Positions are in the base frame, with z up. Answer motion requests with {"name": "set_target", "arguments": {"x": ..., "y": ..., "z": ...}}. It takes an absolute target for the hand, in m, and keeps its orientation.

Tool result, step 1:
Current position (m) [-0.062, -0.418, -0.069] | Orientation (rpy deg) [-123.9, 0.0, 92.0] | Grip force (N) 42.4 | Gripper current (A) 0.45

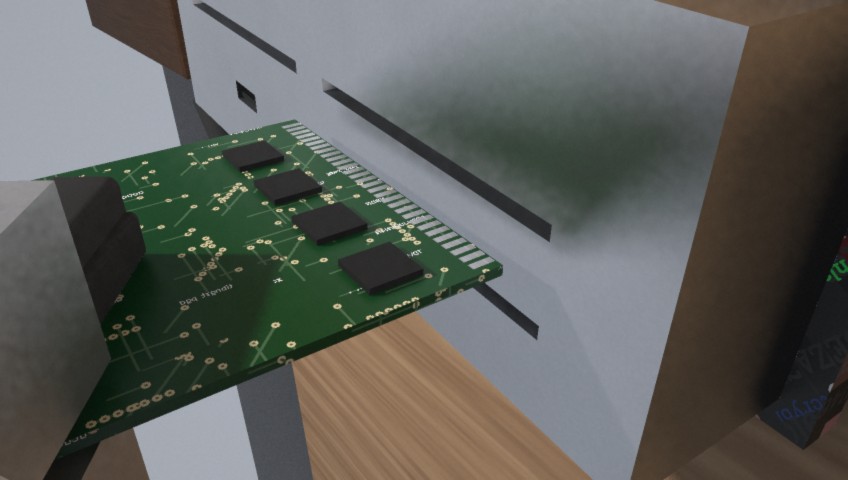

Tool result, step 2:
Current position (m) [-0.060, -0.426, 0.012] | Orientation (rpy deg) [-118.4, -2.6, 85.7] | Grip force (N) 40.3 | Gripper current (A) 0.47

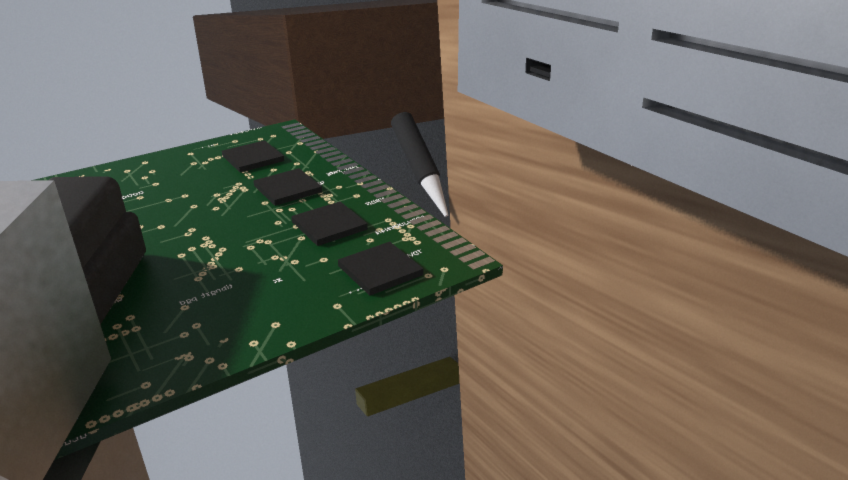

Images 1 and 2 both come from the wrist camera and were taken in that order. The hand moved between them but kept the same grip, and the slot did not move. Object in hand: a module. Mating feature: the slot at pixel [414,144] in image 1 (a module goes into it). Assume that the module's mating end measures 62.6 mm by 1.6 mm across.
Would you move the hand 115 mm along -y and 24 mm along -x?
{"name": "set_target", "arguments": {"x": -0.084, "y": -0.541, "z": 0.012}}
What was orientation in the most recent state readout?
[-118.4, -2.6, 85.7]
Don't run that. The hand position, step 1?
[-0.062, -0.418, -0.069]
